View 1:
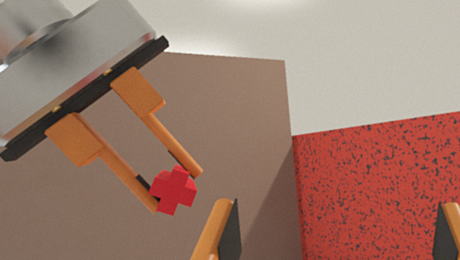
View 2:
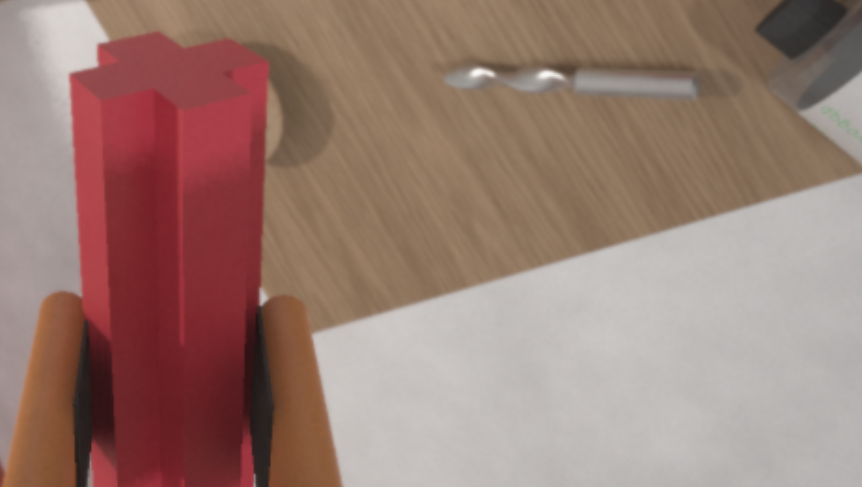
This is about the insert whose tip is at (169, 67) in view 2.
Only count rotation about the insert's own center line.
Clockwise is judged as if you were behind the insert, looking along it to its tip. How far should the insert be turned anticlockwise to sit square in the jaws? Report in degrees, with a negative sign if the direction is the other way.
28.8
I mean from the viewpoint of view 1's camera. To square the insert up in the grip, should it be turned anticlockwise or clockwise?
Clockwise
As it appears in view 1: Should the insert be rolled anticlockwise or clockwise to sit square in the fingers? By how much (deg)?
Clockwise, 28.8°
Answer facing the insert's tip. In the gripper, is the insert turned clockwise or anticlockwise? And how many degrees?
Anticlockwise, 28.8°
